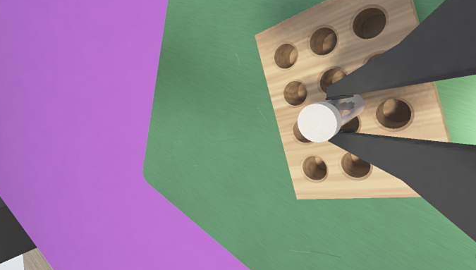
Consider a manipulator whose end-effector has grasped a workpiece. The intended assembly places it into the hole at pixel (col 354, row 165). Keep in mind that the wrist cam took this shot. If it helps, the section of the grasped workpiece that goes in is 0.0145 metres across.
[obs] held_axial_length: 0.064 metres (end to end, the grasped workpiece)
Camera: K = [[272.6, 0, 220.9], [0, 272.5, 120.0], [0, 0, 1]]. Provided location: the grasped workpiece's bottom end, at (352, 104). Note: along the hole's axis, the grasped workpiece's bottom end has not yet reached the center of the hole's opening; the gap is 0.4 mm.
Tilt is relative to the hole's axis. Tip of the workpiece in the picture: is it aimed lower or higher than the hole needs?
higher
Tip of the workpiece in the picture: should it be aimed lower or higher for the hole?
lower
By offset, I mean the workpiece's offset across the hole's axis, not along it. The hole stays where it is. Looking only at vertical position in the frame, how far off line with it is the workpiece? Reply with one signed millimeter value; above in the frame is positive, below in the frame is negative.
+38.8 mm
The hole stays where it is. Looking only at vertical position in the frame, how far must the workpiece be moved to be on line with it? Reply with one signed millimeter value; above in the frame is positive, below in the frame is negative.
-38.8 mm
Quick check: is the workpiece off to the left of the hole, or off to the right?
It's off to the left.
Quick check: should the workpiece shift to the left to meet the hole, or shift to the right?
It should shift to the right.
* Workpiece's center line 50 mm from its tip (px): (326, 118)
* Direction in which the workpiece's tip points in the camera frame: [0.62, -0.18, 0.77]
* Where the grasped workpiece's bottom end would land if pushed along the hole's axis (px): (352, 104)
